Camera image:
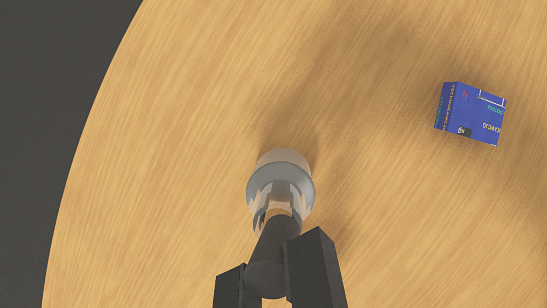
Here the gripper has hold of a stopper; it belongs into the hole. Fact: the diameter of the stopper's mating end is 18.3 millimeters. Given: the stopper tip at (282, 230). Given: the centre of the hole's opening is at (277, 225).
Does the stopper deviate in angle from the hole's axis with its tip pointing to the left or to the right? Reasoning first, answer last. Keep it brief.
Tip at (282, 230)
30 mm back along its center line: (271, 268)
If it were straight, that would be at (280, 262)
The difference has a component of 8.1 px to the left
At about 2.58 px/mm, that's 8.1 / 2.58 = 3.1 mm
Its rear end leans asin(3.1 / 30) = 6° that way, so its tip points to the right
Answer: right

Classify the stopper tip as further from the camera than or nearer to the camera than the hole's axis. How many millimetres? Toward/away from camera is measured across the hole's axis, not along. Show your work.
Tip at (282, 230), hole at (277, 225)
Gap along the axis ≈ 9.3 mm
Pushed straight in, it lands at (283, 222)
Its miss has a component of 3.8 px nearer to the camera
Scale that way ≈ 1.81 px/mm
Offset = 3.8 / 1.81 = 2.1 mm
Answer: nearer, 2.1 mm

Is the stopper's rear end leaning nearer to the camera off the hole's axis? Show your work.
Tip at (282, 230)
30 mm back along its center line: (271, 268)
If it were straight, that would be at (280, 262)
The difference has a component of 7.5 px further from the camera
At about 2.15 px/mm, that's 7.5 / 2.15 = 3.5 mm
Its rear end leans asin(3.5 / 30) = 7° that way, so its tip points nearer to the camera
Answer: no
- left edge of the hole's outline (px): (258, 224)
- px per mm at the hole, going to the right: 2.0
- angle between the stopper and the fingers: 19 deg
